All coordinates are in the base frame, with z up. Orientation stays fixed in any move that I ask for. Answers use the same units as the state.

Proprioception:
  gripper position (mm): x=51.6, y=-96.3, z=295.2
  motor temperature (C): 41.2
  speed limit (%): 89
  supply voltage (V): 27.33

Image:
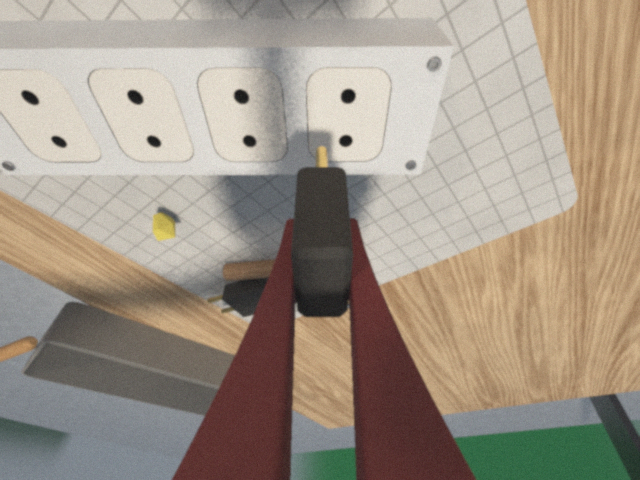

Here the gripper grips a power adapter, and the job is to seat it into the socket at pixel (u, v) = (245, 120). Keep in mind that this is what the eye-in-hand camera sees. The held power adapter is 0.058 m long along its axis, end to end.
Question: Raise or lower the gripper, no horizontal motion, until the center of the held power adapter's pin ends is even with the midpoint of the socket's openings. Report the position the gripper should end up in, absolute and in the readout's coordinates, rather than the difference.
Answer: x=51.6, y=-96.3, z=280.1
